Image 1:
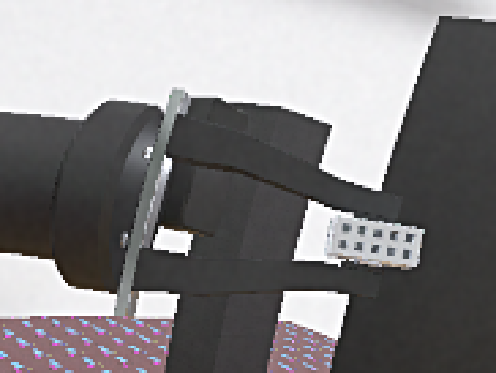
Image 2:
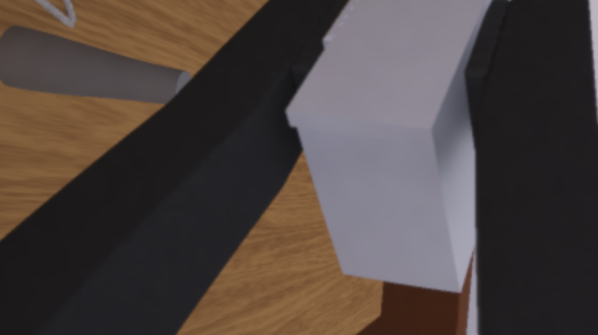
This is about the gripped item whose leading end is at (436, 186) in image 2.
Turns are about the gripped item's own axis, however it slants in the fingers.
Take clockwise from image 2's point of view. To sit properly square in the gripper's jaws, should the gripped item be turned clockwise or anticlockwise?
Anticlockwise
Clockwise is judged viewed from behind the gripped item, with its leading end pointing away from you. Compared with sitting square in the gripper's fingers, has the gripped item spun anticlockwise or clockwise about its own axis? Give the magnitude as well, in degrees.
Clockwise, 5°
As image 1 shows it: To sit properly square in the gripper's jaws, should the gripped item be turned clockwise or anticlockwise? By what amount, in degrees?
Clockwise, 5°
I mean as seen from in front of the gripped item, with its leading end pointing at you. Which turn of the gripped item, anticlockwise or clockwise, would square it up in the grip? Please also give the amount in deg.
Clockwise, 5°
